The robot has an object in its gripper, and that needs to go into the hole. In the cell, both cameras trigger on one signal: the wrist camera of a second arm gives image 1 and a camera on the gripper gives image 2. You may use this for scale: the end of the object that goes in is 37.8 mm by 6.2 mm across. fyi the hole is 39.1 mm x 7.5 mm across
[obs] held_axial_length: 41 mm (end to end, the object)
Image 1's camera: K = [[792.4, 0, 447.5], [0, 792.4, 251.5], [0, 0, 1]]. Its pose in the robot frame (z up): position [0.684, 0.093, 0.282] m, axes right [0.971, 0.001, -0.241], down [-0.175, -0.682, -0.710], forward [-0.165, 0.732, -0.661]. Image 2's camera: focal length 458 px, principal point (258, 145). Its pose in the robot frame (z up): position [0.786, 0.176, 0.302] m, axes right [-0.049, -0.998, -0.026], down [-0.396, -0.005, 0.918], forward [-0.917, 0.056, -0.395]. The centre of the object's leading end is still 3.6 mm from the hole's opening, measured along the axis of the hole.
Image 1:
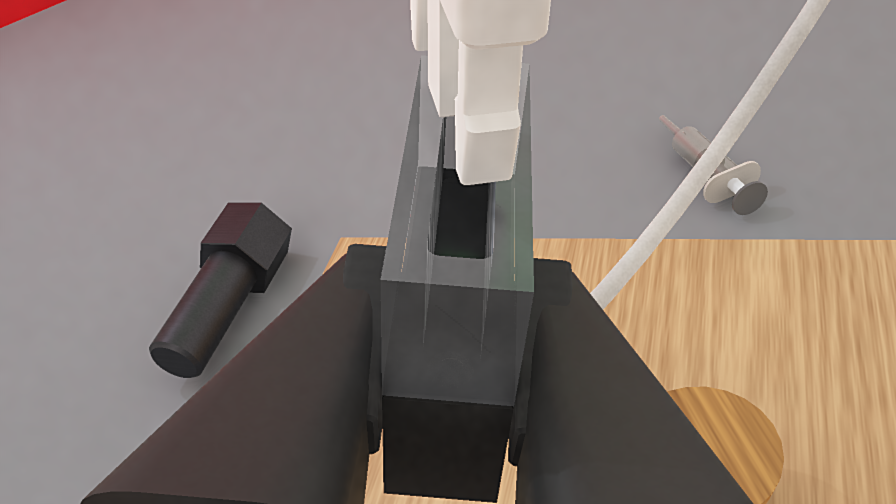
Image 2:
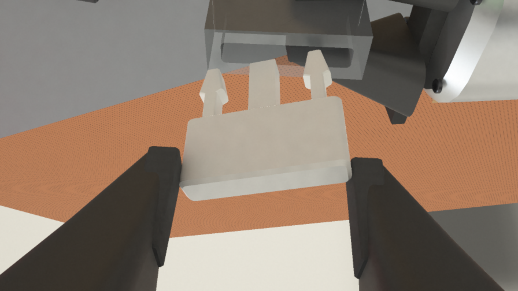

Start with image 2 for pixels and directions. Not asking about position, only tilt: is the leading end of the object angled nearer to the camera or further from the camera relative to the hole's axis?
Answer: nearer
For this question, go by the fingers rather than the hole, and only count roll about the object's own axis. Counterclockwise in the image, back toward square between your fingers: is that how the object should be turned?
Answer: No
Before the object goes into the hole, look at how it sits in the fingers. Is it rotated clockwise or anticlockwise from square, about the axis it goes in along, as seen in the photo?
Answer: It's rotated anticlockwise from square.
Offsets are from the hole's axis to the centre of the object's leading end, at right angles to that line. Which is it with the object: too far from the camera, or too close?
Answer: Too far from the camera, 2 mm.
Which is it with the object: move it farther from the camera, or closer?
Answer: Move it closer to the camera, 2 mm.
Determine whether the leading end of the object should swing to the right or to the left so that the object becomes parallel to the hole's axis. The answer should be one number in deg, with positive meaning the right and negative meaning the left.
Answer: +2
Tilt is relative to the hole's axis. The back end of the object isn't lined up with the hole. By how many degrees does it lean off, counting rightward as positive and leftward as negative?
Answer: +2°
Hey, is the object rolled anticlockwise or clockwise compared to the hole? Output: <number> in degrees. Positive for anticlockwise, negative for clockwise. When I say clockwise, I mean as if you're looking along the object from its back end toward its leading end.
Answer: +15
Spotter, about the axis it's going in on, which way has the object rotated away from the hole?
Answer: Counterclockwise
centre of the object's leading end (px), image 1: (456, 101)
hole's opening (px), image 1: (467, 153)
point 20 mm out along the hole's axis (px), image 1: (479, 5)
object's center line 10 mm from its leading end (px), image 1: (458, 31)
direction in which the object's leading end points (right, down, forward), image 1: [-0.01, 0.71, 0.70]
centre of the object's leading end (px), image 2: (264, 67)
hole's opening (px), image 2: (286, 55)
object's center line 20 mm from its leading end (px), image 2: (264, 118)
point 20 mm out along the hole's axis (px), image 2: (286, 103)
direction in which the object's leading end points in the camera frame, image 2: [0.01, -0.79, 0.61]
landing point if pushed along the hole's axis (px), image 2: (265, 59)
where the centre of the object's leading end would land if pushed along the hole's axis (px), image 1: (455, 124)
